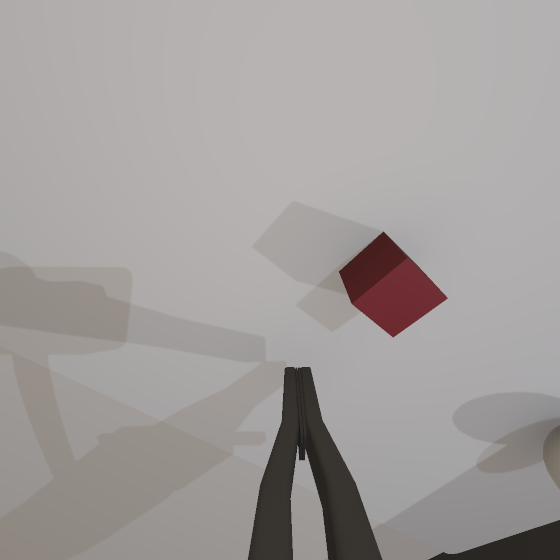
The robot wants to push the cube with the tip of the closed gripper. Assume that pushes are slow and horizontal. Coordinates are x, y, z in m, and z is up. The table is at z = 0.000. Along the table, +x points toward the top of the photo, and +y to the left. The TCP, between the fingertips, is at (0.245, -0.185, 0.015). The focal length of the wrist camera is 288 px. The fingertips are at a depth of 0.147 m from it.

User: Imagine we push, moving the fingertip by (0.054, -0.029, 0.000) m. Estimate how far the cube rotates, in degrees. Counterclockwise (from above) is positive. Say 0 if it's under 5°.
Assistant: -28

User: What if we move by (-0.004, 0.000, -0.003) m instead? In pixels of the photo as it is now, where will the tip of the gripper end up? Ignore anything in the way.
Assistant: (296, 381)

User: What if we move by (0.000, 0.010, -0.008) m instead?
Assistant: (277, 368)

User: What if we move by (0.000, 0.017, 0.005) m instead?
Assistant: (263, 387)
